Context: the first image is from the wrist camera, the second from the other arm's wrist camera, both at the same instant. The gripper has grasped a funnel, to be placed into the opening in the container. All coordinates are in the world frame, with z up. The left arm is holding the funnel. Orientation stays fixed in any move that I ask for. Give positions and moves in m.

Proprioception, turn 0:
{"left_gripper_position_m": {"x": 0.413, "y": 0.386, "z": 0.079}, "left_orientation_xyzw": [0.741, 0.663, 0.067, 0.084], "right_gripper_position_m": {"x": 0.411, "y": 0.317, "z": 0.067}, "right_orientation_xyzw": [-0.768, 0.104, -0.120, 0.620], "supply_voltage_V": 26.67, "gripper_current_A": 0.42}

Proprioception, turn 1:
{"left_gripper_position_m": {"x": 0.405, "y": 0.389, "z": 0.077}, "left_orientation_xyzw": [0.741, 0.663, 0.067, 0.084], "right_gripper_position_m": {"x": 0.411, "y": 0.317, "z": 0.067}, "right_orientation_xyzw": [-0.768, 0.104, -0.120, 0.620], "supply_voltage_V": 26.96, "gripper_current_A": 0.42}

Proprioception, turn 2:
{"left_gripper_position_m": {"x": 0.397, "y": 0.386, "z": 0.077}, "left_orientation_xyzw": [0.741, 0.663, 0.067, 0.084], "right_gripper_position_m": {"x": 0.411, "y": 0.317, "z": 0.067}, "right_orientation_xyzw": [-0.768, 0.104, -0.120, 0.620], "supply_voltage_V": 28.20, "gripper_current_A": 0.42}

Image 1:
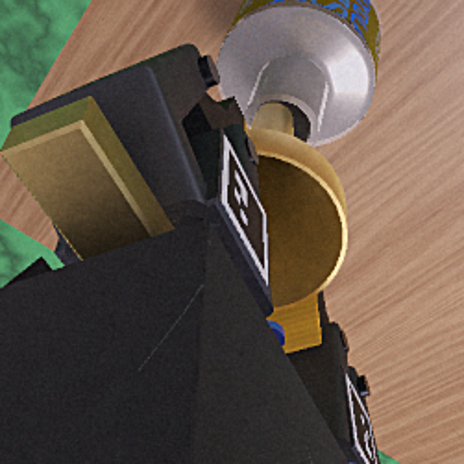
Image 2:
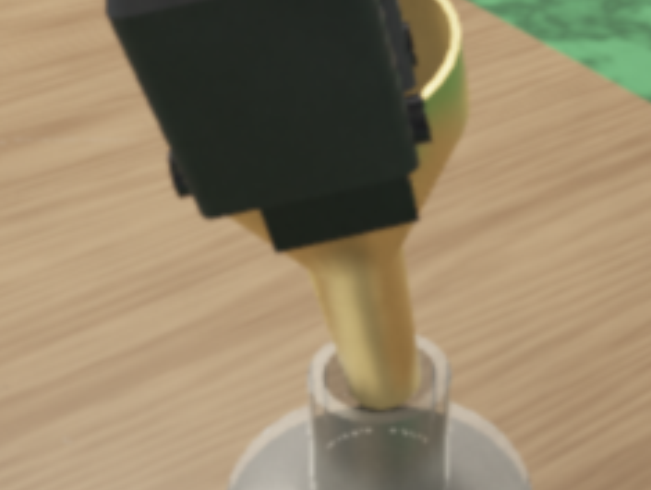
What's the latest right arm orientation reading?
[-0.768, 0.104, -0.120, 0.620]
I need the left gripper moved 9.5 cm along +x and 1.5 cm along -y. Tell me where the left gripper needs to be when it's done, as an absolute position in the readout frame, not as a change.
{"x": 0.492, "y": 0.371, "z": 0.077}
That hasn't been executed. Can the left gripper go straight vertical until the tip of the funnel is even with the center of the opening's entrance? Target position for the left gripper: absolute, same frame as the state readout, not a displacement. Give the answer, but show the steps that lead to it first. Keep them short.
Now at {"x": 0.397, "y": 0.386, "z": 0.077}
Move by {"x": 0.000, "y": 0.000, "z": -0.001}
x: 0.397 + 0.000 = 0.397
y: 0.386 + 0.000 = 0.386
z: 0.077 - 0.001 = 0.076
=> {"x": 0.397, "y": 0.386, "z": 0.076}
